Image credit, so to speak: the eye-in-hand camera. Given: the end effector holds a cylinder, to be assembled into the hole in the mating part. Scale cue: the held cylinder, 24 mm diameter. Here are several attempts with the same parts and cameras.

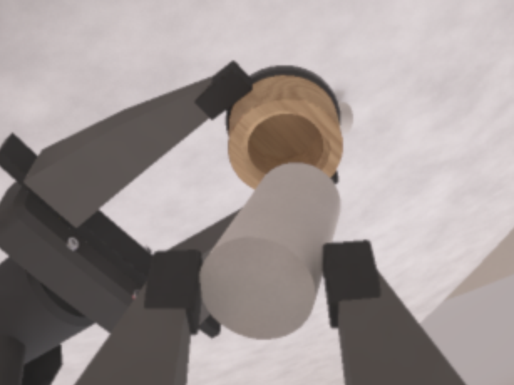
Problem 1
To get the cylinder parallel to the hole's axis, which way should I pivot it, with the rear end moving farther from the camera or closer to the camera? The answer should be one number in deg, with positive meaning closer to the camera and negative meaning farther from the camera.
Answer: -17
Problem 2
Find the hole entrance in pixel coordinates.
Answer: (285,150)
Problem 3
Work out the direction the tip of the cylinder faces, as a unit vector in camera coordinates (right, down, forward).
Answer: [0.25, -0.17, 0.95]

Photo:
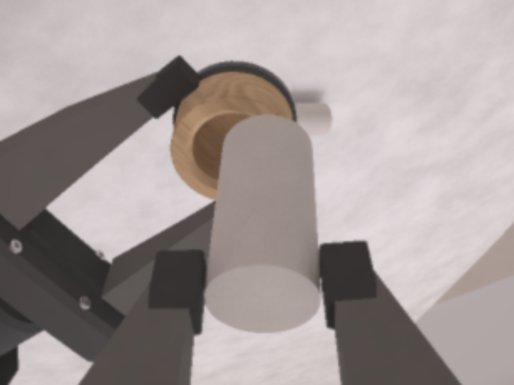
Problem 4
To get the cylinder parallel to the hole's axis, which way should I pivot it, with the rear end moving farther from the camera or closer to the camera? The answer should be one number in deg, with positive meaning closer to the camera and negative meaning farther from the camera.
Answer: 8
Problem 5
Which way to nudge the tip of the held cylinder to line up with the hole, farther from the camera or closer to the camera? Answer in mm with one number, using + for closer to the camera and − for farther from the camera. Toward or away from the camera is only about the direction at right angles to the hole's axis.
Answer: -8.7
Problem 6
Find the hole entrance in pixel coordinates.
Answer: (232,153)
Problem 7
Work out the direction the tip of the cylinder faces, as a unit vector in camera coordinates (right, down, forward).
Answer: [0.05, -0.54, 0.84]

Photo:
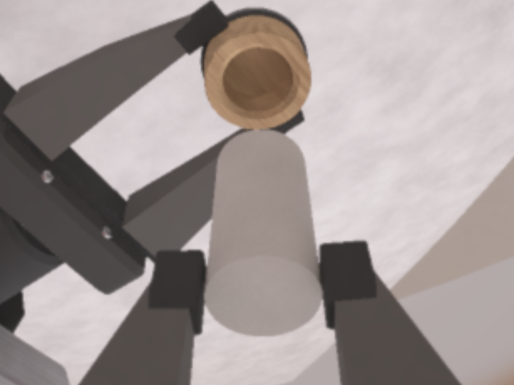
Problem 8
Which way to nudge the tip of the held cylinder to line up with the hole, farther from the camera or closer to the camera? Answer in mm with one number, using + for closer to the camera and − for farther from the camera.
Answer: 2.6
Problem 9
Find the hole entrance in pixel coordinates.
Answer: (258,82)
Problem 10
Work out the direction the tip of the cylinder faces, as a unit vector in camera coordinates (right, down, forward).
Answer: [0.02, -0.43, 0.90]

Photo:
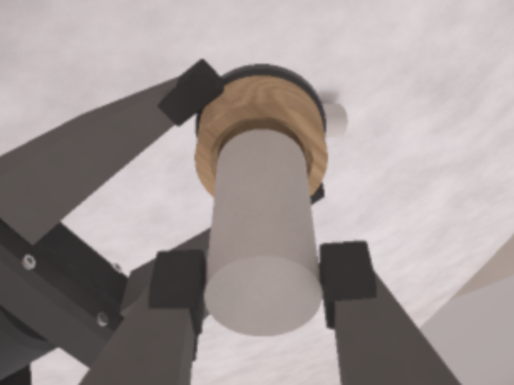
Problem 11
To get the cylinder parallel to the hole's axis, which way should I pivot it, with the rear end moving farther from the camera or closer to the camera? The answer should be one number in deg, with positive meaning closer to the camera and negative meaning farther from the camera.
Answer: 0
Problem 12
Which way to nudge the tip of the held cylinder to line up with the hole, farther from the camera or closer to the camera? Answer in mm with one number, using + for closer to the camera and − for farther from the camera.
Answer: 0.0
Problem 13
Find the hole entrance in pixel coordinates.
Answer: (261,162)
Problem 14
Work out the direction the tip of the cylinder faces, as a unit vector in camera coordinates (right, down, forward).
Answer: [0.02, -0.43, 0.90]

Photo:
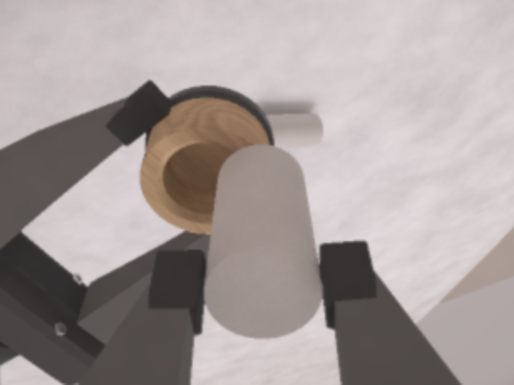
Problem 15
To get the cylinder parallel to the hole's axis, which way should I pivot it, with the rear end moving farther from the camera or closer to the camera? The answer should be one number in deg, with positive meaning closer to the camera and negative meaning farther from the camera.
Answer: -7
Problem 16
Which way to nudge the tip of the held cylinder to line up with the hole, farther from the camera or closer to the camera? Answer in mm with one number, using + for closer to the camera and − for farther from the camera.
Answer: -2.1
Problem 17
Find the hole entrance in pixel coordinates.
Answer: (204,184)
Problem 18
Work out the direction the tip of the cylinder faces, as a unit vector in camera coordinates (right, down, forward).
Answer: [0.02, -0.31, 0.95]

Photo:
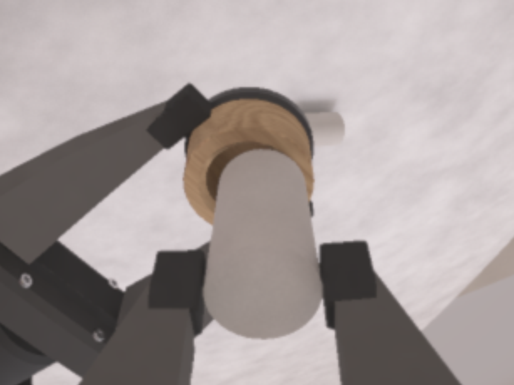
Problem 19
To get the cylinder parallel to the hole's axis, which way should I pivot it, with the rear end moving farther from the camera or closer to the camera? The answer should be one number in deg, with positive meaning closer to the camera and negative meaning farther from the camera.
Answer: -10
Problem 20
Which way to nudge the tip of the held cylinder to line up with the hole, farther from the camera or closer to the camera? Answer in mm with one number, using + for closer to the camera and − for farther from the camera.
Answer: -0.4
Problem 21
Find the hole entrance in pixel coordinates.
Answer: (248,185)
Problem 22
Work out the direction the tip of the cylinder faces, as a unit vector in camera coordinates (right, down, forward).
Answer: [0.02, -0.27, 0.96]

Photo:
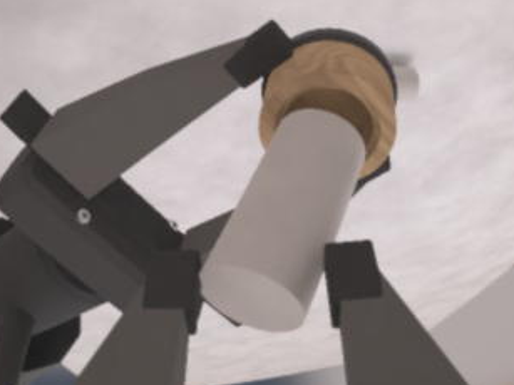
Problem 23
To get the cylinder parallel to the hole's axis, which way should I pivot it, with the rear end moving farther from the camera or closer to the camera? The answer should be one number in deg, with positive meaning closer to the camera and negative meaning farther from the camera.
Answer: 9
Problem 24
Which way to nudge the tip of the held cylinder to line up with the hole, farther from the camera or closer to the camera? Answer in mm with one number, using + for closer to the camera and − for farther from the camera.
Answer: 1.4
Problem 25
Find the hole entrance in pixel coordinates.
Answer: (327,131)
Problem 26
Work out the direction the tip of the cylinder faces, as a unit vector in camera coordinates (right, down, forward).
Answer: [0.38, -0.59, 0.71]

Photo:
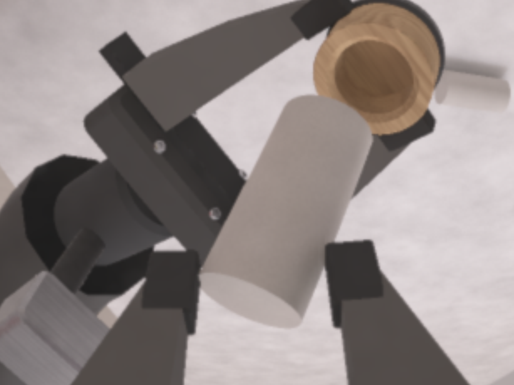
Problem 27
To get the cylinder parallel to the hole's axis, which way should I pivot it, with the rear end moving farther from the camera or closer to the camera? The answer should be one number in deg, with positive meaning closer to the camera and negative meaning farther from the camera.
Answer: 20
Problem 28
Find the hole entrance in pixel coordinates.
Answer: (371,81)
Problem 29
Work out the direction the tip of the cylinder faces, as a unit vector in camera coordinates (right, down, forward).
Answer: [0.40, -0.70, 0.59]
